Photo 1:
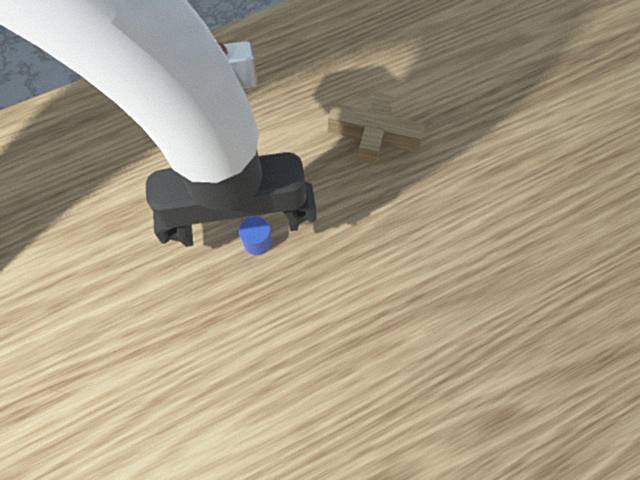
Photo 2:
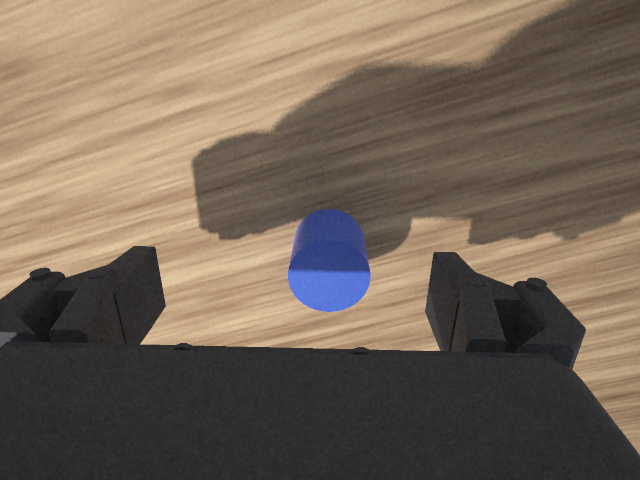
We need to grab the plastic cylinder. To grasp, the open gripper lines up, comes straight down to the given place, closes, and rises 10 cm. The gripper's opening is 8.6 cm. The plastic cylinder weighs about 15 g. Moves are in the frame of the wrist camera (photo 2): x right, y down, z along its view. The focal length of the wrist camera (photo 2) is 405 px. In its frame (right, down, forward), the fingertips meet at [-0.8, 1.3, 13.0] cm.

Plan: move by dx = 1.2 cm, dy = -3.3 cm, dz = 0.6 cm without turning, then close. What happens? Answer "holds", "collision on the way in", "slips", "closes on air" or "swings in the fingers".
closes on air

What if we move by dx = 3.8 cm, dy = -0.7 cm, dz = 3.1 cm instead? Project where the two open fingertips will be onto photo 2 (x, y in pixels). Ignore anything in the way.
[287, 254] and [504, 258]
